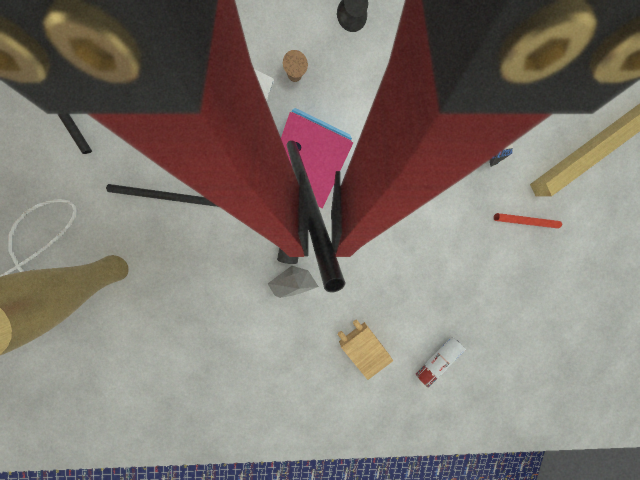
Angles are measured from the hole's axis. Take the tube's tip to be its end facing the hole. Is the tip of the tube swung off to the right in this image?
No.
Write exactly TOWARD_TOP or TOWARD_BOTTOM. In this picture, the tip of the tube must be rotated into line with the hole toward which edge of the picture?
TOWARD_BOTTOM
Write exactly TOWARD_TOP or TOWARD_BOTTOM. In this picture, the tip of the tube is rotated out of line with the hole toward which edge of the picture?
TOWARD_TOP
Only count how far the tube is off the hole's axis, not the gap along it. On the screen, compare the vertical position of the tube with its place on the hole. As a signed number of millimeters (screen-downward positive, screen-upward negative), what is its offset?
-4 mm
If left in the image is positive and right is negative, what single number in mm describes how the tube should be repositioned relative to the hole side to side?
-2 mm
